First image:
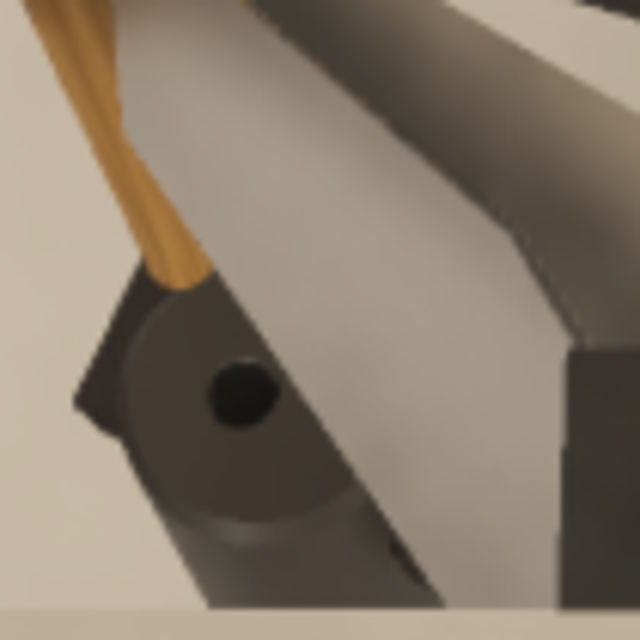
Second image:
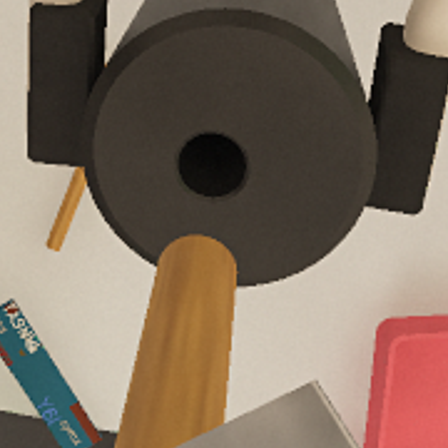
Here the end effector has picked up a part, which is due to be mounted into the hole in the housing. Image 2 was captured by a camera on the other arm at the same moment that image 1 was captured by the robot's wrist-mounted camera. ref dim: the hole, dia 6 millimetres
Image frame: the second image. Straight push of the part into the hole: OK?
Yes. It's lined up and straight, so slide it straight in.
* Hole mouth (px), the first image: (241, 392)
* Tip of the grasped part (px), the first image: (181, 255)
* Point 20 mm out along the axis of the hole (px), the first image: (191, 279)
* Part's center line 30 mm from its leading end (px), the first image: (84, 41)
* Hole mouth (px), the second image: (211, 166)
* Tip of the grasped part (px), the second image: (197, 272)
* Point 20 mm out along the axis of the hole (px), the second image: (198, 249)
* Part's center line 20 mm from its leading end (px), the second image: (174, 414)
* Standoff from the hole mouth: 24.1 mm
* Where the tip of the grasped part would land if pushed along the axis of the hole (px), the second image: (213, 167)
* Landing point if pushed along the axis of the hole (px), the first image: (242, 394)
